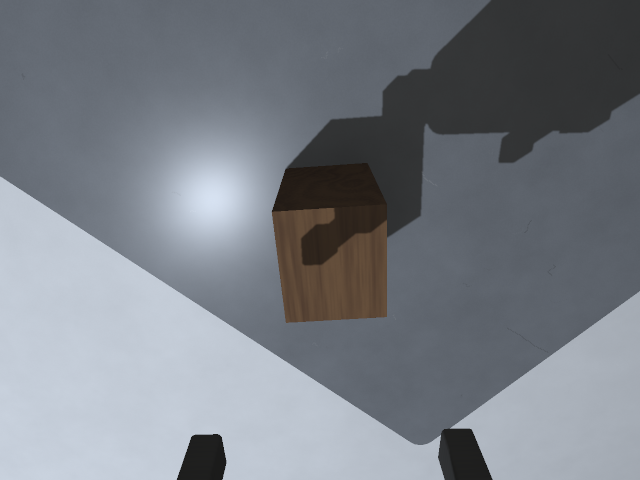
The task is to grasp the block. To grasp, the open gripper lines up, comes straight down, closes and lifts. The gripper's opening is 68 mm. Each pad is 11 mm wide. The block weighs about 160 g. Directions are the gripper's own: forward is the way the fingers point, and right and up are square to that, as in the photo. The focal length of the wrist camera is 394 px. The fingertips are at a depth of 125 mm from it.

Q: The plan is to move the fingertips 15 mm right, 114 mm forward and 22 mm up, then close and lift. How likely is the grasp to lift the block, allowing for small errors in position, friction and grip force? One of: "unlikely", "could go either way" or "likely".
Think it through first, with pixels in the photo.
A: Open fingertips: (291, 238) and (413, 234)
Their height above the table: 49 mm
Way in: a finger hits the block at (284, 252).
Answer: unlikely

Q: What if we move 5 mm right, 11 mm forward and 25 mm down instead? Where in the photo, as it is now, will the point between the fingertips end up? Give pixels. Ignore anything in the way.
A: (346, 465)

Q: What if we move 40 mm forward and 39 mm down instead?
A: (330, 427)

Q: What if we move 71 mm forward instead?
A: (328, 315)

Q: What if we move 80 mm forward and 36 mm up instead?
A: (325, 239)

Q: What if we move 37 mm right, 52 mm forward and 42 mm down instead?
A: (407, 409)

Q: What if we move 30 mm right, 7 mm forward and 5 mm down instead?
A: (420, 435)
